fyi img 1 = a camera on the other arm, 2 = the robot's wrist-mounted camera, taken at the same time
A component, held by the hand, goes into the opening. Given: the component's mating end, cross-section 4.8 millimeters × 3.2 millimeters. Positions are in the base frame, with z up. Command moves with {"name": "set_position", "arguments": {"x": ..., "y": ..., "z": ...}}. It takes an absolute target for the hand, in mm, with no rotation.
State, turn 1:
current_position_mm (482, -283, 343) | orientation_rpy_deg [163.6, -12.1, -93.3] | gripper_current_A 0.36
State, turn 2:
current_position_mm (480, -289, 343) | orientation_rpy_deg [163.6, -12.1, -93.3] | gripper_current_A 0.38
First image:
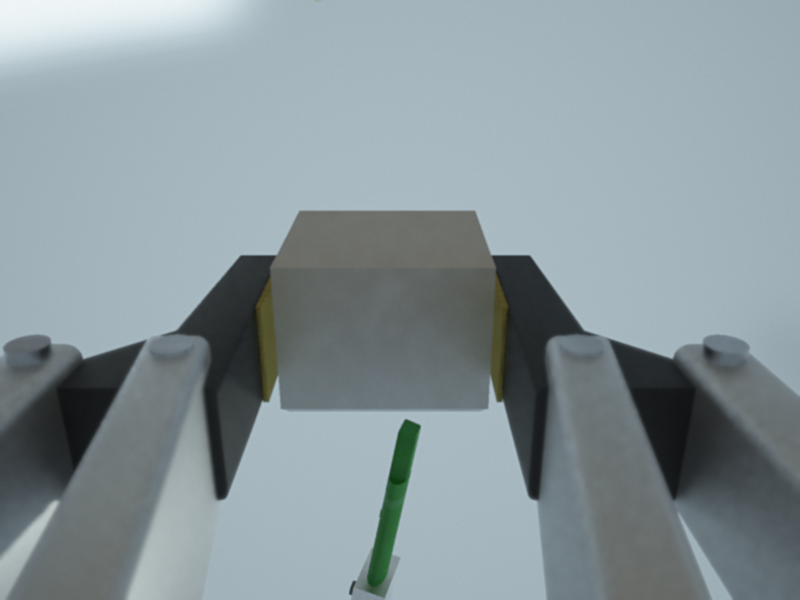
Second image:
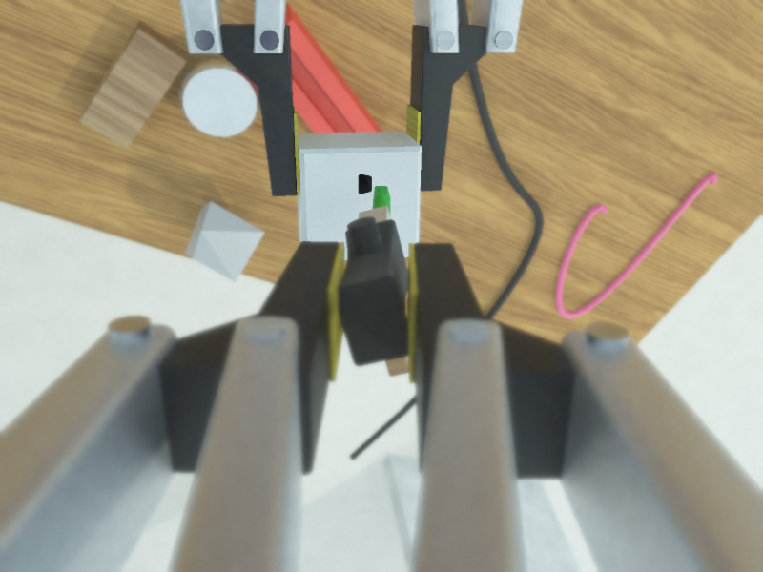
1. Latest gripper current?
0.38 A
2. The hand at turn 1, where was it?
(482, -283, 343)
